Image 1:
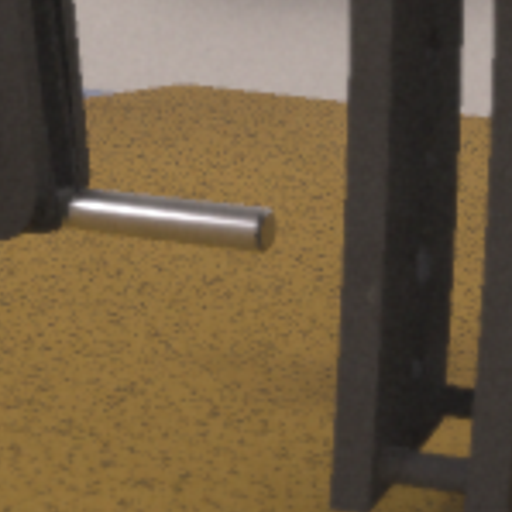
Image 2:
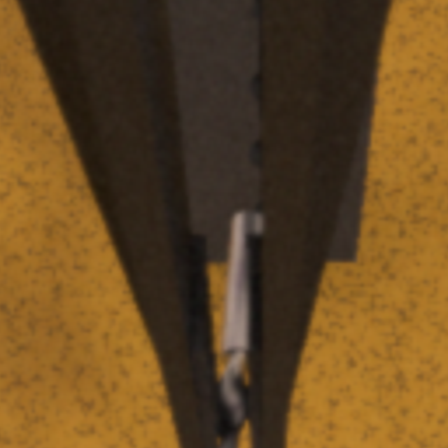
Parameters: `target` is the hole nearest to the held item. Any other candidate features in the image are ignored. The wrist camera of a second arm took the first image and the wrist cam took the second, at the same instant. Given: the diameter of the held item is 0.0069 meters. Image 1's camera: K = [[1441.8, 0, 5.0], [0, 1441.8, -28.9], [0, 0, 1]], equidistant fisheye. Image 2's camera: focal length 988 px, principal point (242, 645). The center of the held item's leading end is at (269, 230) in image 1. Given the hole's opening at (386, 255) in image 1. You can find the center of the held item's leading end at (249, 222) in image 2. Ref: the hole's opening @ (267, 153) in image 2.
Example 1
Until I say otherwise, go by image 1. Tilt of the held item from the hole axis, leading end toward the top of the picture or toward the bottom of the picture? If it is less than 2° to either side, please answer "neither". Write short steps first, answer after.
Leading end at (269, 230)
30 mm back along its center line: (97, 210)
If it were straight, that would be at (91, 210)
The difference has a component of 0.8 px toward the top of the picture
At about 6.3 px/mm, that's 0.8 / 6.3 = 0.1 mm
Its rear end leans asin(0.1 / 30) = 0° that way
=> neither
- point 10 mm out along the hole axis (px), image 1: (320, 248)
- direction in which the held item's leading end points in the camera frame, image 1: [0.82, 0.02, -0.58]
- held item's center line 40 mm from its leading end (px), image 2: (234, 391)
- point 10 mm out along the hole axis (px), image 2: (267, 190)
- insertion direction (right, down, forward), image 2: [0.01, -0.92, 0.39]
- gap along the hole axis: 19.4 mm
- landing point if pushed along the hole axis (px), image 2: (249, 150)
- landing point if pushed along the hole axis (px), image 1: (393, 243)
